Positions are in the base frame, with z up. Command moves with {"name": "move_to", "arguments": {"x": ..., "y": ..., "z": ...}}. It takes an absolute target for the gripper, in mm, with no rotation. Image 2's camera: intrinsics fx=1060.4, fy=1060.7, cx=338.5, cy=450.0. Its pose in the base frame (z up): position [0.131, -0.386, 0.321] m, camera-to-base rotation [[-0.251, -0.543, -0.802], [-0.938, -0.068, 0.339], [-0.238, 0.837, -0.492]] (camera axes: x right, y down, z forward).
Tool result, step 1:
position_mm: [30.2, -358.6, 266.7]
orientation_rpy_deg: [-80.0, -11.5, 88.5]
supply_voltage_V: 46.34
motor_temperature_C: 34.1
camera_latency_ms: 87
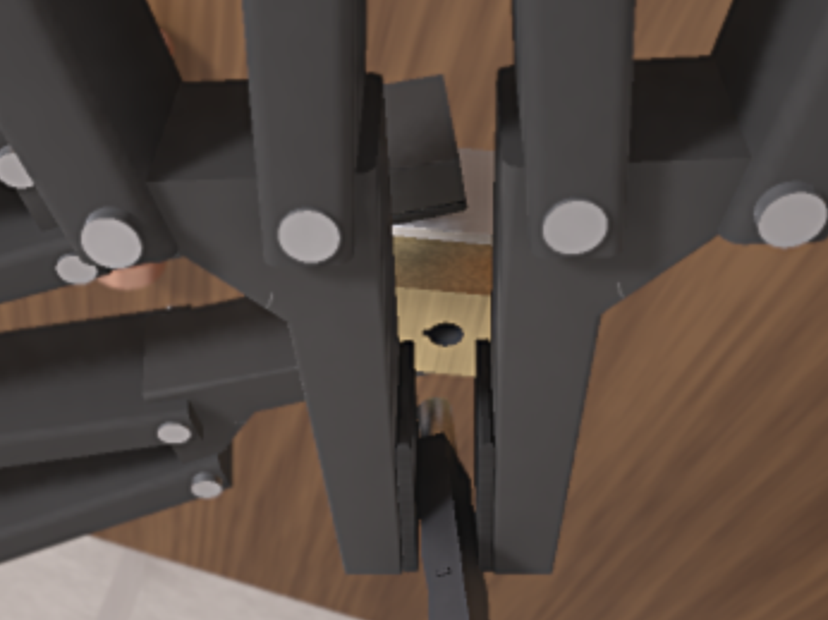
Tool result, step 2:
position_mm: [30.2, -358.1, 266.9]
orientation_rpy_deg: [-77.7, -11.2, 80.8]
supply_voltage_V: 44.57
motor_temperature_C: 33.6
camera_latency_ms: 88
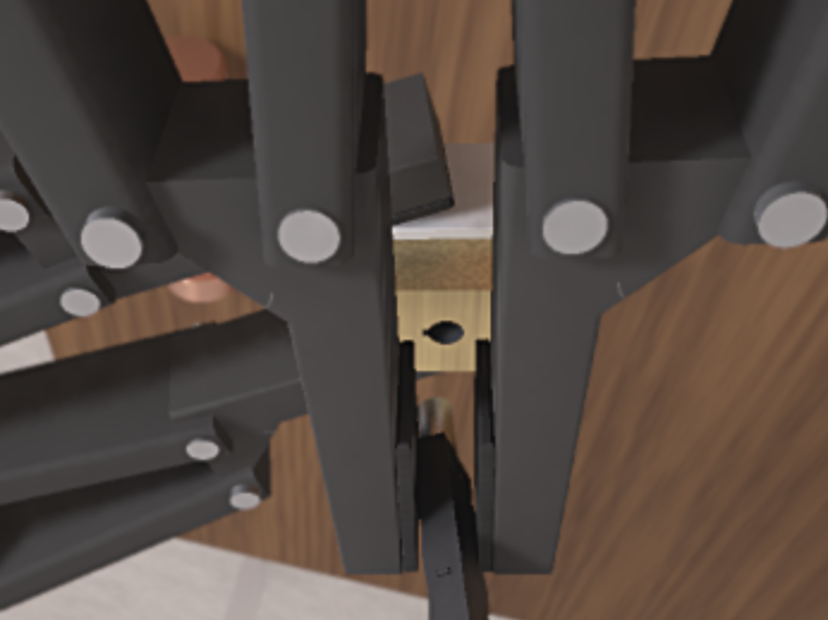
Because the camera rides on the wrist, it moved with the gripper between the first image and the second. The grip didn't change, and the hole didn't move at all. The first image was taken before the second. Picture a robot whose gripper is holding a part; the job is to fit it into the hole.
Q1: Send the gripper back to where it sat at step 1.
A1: {"name": "move_to", "arguments": {"x": 30.2, "y": -358.6, "z": 266.7}}
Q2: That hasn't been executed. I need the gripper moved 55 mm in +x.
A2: {"name": "move_to", "arguments": {"x": 85.2, "y": -358.1, "z": 266.9}}
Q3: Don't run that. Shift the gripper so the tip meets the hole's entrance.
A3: {"name": "move_to", "arguments": {"x": 29.7, "y": -357.2, "z": 255.7}}
